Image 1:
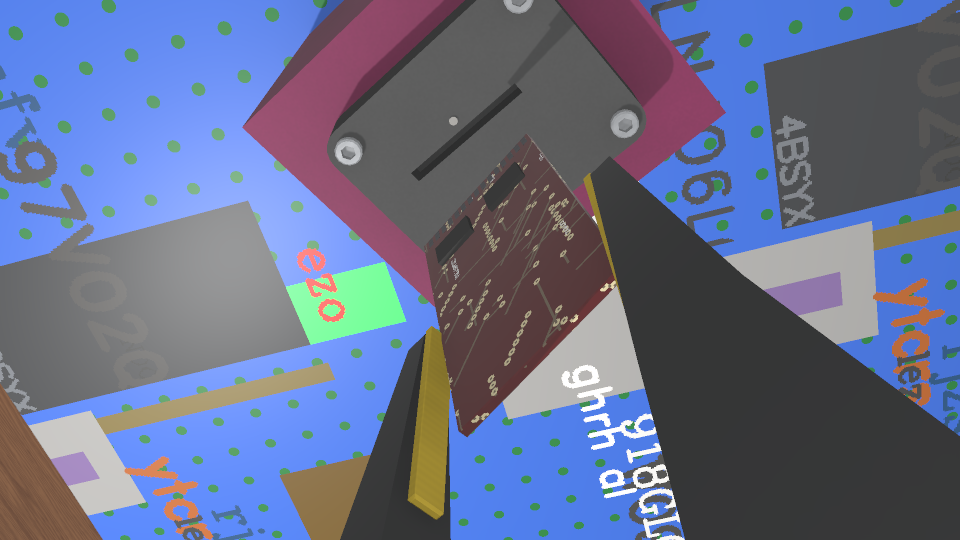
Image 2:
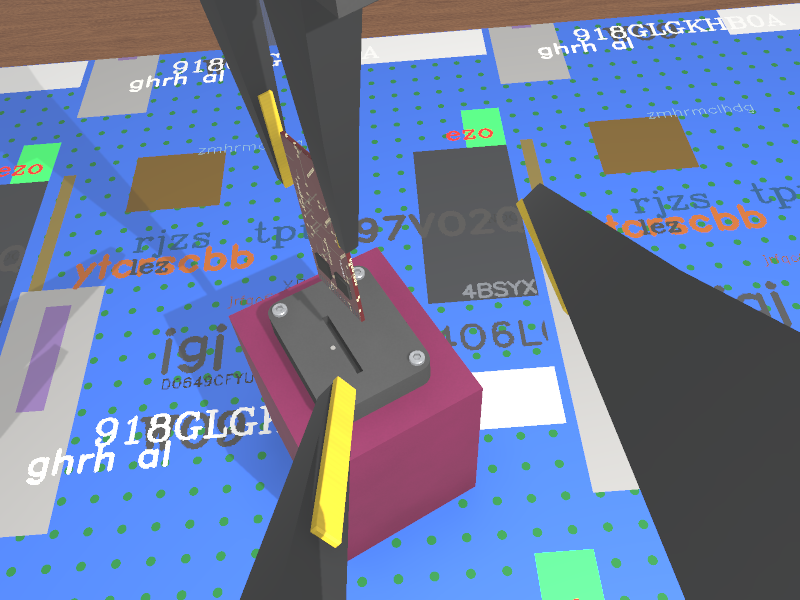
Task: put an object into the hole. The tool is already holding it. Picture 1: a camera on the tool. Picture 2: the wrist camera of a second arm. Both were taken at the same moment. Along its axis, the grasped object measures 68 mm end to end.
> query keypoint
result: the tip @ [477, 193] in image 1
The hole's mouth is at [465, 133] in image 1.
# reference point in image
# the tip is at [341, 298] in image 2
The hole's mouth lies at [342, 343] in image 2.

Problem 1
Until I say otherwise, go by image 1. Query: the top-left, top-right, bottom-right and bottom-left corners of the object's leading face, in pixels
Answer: [526, 133], [531, 138], [429, 250], [423, 246]
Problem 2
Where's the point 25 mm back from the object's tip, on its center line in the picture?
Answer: [494, 236]
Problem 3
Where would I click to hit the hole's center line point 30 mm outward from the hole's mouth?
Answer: [466, 181]
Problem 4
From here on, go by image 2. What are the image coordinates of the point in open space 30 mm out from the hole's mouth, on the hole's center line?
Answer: [332, 300]
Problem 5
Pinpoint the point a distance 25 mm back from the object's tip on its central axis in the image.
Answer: [329, 250]
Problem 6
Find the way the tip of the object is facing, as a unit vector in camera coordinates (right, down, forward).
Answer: [0.11, 0.69, 0.72]
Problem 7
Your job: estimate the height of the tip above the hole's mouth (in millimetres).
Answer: 29 mm
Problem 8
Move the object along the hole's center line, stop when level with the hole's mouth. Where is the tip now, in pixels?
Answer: [349, 340]
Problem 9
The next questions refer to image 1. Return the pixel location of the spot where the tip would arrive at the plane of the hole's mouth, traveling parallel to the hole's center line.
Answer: [474, 144]
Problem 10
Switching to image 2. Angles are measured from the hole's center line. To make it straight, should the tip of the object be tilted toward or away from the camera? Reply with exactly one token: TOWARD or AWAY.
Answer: AWAY
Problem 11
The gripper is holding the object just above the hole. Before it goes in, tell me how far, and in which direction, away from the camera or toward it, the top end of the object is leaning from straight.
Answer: 8 degrees, away from the camera
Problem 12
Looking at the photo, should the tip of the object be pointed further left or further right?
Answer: It should be pointed further left.
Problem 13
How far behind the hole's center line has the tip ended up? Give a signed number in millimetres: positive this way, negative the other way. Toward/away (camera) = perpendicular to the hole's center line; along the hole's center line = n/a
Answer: 1
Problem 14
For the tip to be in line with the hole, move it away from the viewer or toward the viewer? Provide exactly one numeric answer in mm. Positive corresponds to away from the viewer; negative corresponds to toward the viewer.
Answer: -1
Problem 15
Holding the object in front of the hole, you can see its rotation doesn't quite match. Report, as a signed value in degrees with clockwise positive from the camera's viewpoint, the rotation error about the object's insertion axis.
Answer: -6 degrees
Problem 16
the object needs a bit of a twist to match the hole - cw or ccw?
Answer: cw
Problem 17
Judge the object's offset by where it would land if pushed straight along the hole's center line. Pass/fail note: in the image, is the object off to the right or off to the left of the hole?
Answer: Off to the right
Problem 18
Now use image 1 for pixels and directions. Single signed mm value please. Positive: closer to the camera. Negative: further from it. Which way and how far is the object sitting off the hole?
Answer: -3
